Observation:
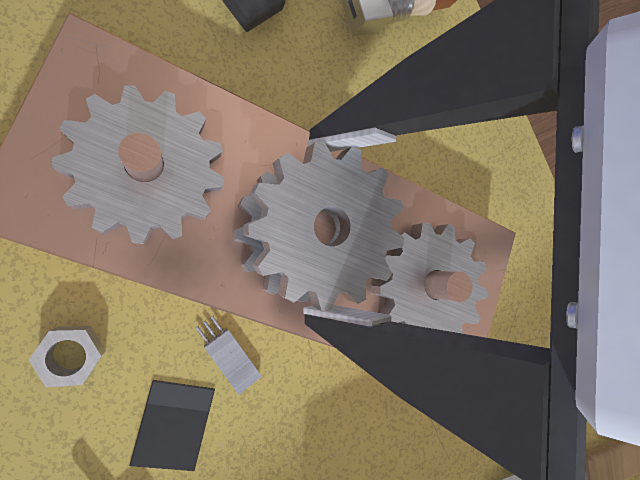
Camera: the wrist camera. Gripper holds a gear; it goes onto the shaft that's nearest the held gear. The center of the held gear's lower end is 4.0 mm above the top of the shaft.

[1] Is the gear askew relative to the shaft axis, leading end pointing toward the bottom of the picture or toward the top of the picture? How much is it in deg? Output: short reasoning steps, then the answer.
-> Leading end at (322, 226)
10 mm back along its center line: (334, 226)
If it were straight, that would be at (333, 224)
The difference has a component of 2.4 px toward the bottom of the picture
At about 3.22 px/mm, that's 2.4 / 3.22 = 0.7 mm
Its rear end leans asin(0.7 / 10) = 4° that way, so its leading end points toward the top of the picture
Answer: up, 4°
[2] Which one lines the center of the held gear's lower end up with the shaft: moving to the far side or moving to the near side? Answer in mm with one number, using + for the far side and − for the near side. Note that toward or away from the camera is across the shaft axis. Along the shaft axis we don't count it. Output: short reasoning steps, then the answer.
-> Leading end at (322, 226), shaft at (319, 227)
Gap along the axis ≈ 4.0 mm
Pushed straight on, it lands at (319, 227)
Its miss has a component of 0.6 px to the near side
Scale that way ≈ 2.74 px/mm
Offset = 0.6 / 2.74 = 0.2 mm
Answer: 0.2
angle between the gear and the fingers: 27°
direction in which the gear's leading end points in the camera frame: [-0.36, -0.02, 0.93]
